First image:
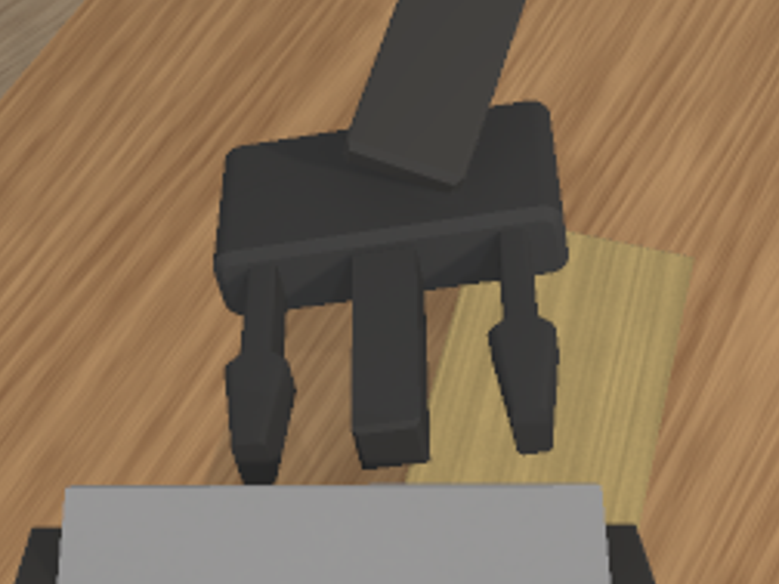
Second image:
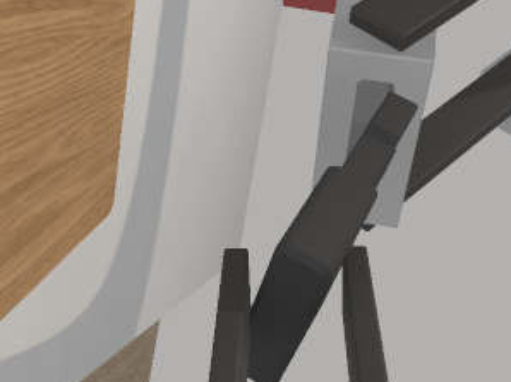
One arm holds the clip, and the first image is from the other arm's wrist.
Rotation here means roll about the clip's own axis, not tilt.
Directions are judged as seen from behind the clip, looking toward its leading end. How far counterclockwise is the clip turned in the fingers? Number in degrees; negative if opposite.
-17
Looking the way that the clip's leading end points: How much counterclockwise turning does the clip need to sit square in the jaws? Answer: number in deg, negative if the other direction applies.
17
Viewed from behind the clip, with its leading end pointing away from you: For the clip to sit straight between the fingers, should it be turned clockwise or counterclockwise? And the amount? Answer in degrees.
Counterclockwise, 17°
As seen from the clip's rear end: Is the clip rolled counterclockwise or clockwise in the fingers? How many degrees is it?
Clockwise, 17°
